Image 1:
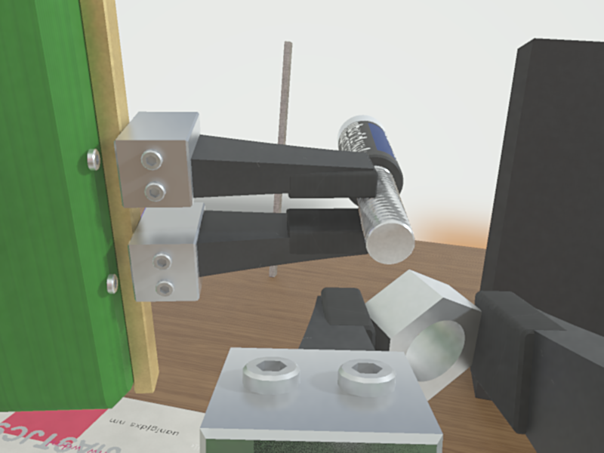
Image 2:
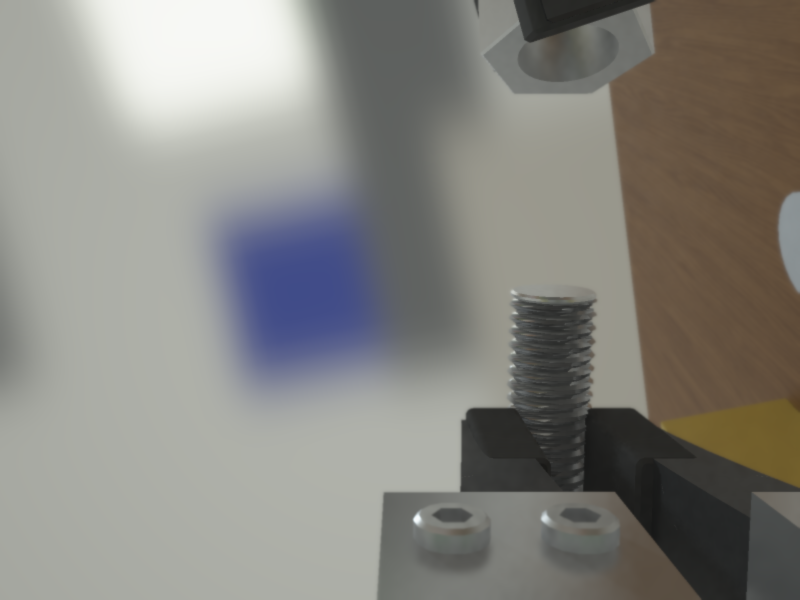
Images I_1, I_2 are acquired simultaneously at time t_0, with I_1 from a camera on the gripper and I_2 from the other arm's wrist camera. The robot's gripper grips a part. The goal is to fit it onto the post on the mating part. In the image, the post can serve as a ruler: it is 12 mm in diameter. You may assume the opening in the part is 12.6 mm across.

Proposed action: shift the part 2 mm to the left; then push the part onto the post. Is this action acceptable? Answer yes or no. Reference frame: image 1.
No. That move goes the wrong way. Swing the part's rear end 24° to the left and 8° toward the viewer, pivoting on its leading end. Move the part 2 mm to the right. Then guide it straight on.
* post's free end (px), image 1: (390, 243)
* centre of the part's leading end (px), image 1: (402, 320)
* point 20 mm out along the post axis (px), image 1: (403, 288)
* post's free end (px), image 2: (553, 290)
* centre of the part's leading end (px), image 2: (567, 55)
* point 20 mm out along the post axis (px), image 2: (558, 140)
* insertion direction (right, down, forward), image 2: [0.00, 0.98, 0.18]
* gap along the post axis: 31 mm
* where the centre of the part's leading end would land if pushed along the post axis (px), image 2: (558, 292)
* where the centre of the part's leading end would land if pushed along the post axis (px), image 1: (383, 244)
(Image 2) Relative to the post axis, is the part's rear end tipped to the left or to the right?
left
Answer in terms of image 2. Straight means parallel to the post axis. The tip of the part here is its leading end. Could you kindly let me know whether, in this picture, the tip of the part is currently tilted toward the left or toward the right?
The tip is tilted toward the right.
